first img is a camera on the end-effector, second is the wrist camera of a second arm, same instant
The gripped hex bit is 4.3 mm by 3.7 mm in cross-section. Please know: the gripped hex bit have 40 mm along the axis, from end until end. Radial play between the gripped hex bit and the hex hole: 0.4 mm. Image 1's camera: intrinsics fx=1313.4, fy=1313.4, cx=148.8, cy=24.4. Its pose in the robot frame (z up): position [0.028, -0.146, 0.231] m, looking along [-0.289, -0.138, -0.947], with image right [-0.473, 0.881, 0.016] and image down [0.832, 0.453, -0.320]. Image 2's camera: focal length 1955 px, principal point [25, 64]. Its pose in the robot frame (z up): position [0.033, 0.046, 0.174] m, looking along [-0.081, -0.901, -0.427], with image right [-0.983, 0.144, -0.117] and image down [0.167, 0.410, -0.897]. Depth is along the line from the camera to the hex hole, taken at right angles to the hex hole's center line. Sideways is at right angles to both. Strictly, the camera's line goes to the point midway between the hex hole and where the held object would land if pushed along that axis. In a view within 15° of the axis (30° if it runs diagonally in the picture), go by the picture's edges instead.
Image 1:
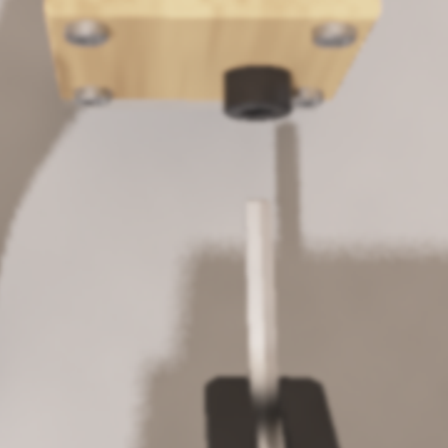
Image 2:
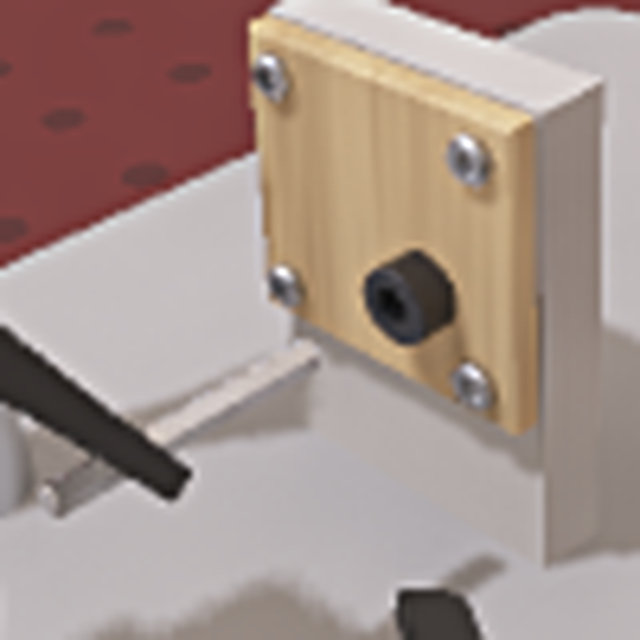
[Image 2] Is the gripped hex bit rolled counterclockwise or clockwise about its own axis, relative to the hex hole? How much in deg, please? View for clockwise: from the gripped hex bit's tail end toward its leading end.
Unclear from this view: probably between 24° clockwise and 8° counterclockwise. I'd look again from closer, or from another side.
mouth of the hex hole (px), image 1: [258, 113]
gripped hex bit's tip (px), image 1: [258, 201]
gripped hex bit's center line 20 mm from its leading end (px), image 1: [262, 339]
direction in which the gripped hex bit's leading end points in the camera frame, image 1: [0.00, -0.95, 0.32]
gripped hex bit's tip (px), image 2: [311, 353]
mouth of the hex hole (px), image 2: [391, 308]
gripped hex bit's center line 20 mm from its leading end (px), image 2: [185, 425]
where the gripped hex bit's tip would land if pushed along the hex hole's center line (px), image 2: [389, 309]
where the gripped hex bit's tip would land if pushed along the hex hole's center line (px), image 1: [256, 113]
